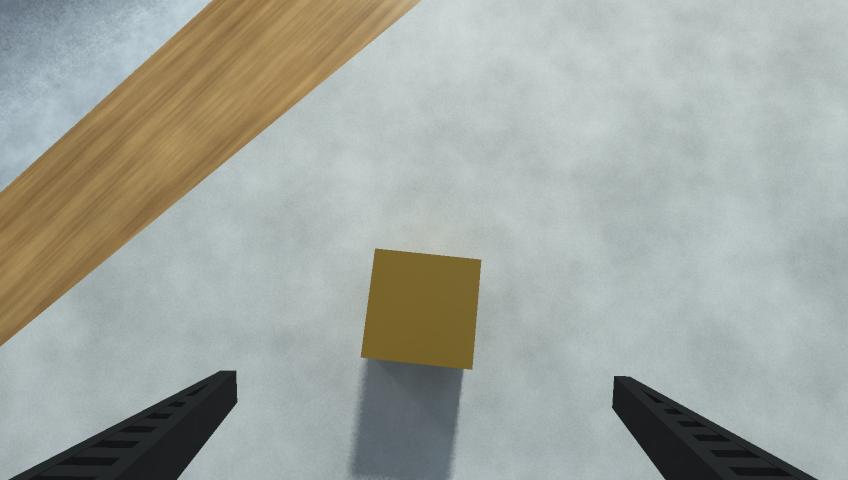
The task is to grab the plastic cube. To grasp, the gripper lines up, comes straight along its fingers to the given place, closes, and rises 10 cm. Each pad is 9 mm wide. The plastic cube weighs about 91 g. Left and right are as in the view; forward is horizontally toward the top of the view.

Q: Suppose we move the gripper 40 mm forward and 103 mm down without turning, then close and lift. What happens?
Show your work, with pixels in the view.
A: Open fingertips: (321, 287) and (528, 290)
Their height above the table: 15 mm
Way in: clear.
The fingers overlap it by 36 mm from their tips.
Width at the pads: 48 mm
Once gripped, the pads press on it about 5° from head-on.
Weight: about 91 g
Center of mass: (422, 311)
The pads can hold that.
Answer: It's held firmly, and lifts cleanly.

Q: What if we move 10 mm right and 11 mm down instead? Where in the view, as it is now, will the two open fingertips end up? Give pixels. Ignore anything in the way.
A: (283, 384) and (632, 389)

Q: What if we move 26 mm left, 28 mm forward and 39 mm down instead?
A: (212, 298) and (494, 302)

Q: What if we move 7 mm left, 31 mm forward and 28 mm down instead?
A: (255, 287) and (555, 291)

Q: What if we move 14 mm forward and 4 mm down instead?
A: (246, 333) and (603, 338)
